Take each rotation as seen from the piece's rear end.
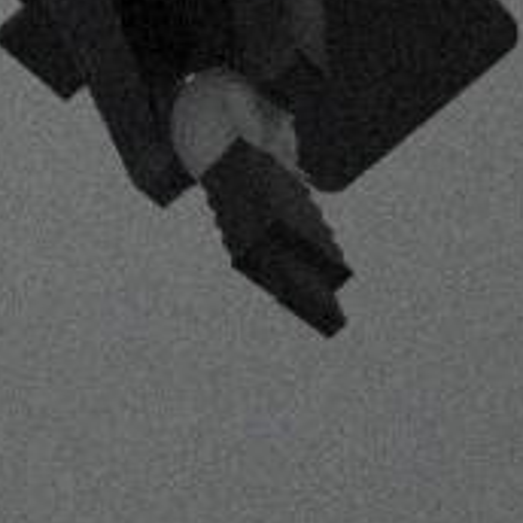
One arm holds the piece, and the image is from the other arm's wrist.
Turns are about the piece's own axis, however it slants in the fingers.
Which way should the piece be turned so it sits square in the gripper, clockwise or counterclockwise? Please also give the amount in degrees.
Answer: 5 degrees counterclockwise
